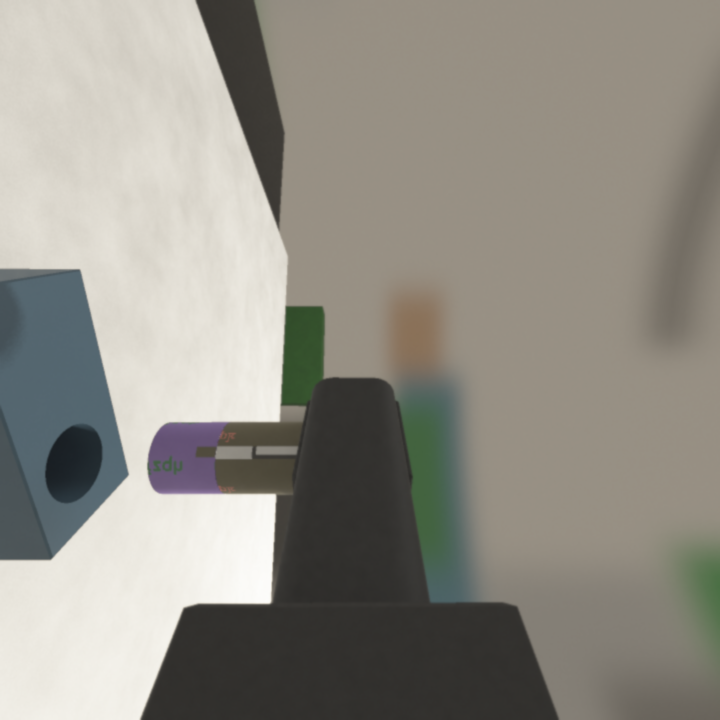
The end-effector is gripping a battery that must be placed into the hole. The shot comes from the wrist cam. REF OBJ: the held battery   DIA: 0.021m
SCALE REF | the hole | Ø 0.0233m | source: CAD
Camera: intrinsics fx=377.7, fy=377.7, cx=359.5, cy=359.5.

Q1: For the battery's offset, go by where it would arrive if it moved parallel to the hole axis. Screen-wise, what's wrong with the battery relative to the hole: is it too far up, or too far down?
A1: It's too far up on the screen.
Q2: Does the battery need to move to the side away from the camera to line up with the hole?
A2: Yes
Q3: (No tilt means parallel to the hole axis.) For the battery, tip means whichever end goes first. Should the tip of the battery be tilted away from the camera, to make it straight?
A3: No
